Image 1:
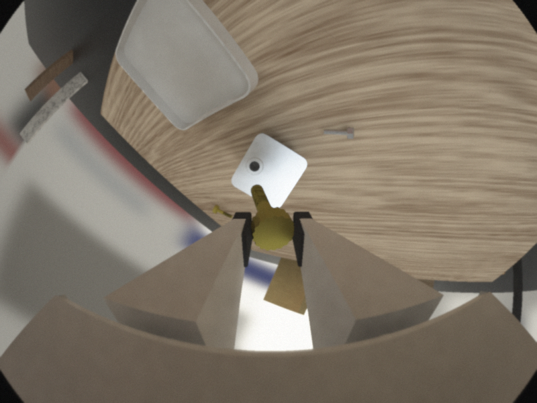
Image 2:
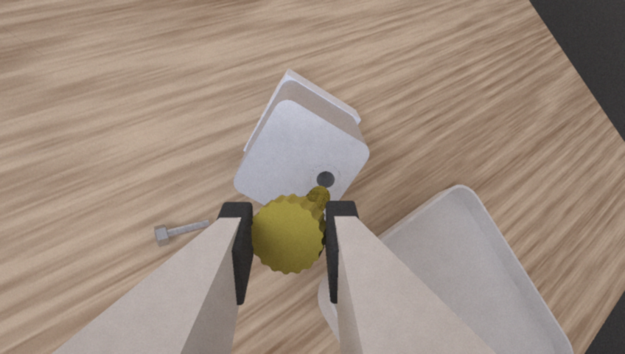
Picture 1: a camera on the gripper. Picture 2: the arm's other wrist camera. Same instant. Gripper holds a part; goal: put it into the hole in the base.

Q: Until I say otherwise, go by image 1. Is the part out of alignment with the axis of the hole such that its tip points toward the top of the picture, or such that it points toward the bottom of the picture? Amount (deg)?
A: 12 degrees up
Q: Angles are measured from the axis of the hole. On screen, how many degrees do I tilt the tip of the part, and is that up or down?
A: 12°, down
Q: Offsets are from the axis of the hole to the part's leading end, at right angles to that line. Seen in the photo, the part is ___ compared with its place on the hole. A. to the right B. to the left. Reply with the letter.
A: A
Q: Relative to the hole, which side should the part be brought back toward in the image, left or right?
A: Left
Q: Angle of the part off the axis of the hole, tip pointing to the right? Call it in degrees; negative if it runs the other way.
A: -13
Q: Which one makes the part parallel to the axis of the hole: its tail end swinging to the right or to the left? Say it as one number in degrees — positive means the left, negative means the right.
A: 13
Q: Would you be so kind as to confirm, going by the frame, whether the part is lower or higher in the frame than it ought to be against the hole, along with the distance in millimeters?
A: Lower, 12 mm
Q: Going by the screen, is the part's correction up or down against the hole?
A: The correction is up on the screen.
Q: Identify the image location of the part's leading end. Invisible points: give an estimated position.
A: (256, 189)
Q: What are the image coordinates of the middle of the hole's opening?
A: (254, 166)
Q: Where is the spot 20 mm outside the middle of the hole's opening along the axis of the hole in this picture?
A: (252, 169)
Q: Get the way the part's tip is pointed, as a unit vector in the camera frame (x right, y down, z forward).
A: [-0.22, -0.48, 0.85]
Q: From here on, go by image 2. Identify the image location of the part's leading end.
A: (319, 196)
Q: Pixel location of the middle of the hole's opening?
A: (325, 179)
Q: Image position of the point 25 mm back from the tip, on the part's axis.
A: (307, 211)
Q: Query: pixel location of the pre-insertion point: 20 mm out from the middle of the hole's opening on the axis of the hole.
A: (327, 195)
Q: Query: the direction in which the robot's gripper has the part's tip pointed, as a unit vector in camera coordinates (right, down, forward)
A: [0.21, -0.19, 0.96]
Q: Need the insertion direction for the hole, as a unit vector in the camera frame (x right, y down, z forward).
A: [-0.02, -0.39, 0.92]
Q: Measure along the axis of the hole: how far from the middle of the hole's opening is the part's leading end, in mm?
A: 46 mm
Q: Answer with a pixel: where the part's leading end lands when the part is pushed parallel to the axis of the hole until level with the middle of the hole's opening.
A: (316, 159)
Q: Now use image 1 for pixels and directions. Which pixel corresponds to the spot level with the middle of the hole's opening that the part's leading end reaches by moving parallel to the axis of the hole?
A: (259, 178)
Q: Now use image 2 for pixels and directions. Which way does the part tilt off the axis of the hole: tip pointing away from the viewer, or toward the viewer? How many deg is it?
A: 14 degrees away
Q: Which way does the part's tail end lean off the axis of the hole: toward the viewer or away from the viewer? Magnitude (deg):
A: 14 degrees toward
